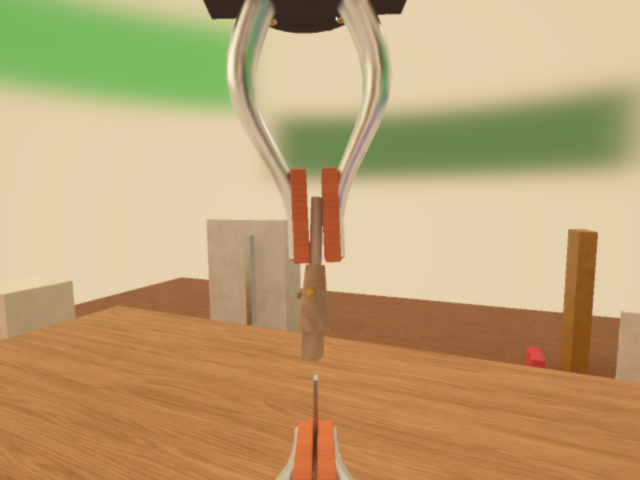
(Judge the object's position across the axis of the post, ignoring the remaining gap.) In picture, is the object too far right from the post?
No

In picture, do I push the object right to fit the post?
Yes

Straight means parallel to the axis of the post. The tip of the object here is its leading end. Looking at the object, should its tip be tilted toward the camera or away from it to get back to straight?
away

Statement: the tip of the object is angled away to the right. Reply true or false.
false
